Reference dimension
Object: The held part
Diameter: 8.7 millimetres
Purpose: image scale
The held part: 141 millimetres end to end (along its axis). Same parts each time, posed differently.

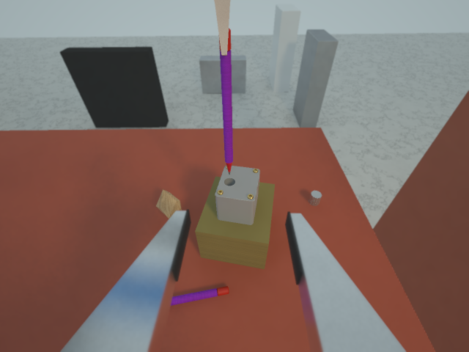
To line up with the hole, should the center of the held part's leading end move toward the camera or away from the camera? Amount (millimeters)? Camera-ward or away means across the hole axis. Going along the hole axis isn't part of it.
0.0 mm
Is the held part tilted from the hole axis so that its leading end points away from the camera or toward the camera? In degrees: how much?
0.0°
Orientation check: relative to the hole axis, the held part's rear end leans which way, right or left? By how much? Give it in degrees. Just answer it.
0.0°

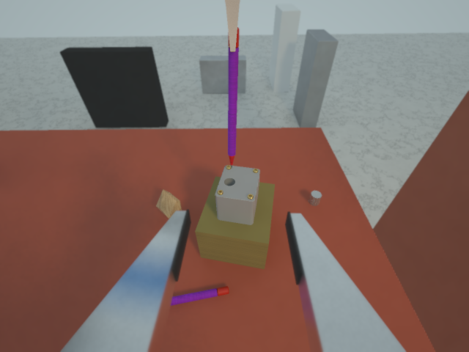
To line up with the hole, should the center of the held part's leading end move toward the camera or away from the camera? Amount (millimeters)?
toward, 14.8 mm
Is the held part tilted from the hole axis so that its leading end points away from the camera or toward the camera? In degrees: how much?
toward, 2.2°
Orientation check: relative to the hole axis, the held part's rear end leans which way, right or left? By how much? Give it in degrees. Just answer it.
right, 1.8°

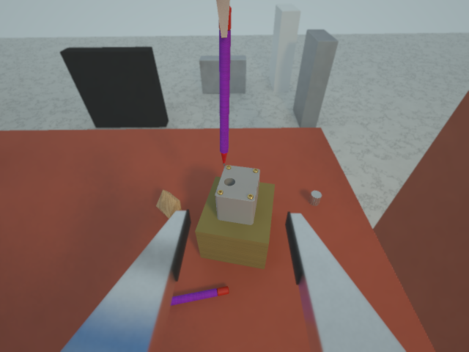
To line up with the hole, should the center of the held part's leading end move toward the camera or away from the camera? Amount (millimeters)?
away, 0.1 mm
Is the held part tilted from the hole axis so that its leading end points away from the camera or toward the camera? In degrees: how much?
toward, 0.9°
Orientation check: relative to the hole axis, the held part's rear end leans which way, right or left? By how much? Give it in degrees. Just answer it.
right, 2.6°

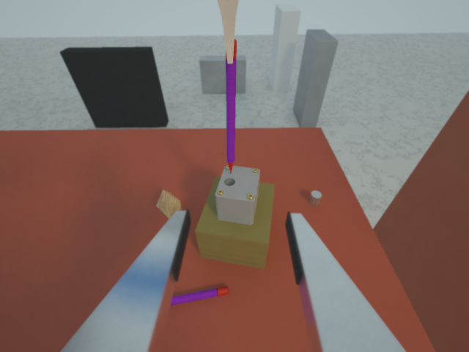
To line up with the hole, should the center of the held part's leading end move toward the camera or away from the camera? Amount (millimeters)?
toward, 11.4 mm
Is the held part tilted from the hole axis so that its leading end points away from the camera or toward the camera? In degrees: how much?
away, 0.7°
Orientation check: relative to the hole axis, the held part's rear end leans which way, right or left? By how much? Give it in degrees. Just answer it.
right, 1.2°

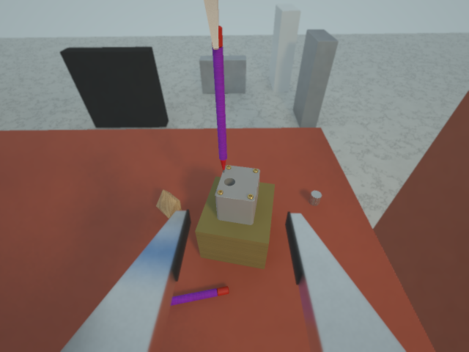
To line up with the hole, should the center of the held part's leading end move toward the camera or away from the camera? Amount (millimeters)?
toward, 4.5 mm
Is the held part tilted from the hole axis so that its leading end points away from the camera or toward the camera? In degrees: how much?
toward, 4.1°

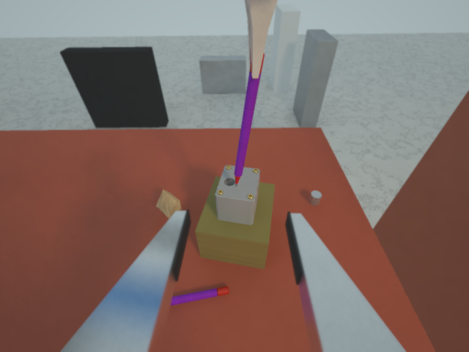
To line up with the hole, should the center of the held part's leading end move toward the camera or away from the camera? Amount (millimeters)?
away, 9.5 mm
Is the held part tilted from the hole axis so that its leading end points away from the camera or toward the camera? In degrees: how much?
away, 3.8°
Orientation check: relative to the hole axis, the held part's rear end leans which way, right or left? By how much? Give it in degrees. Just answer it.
right, 6.4°
